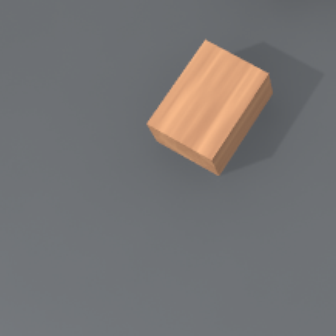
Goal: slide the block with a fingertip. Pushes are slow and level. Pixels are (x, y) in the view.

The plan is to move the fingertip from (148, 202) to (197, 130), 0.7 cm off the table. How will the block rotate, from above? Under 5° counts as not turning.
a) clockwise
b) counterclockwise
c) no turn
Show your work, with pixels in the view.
In the view, it goes mostly up.
The center of mass is at (212, 108).
The push's line passes through the center of mass.
Pushing up, through the center of mass, slides it with almost no turn.
Answer: c
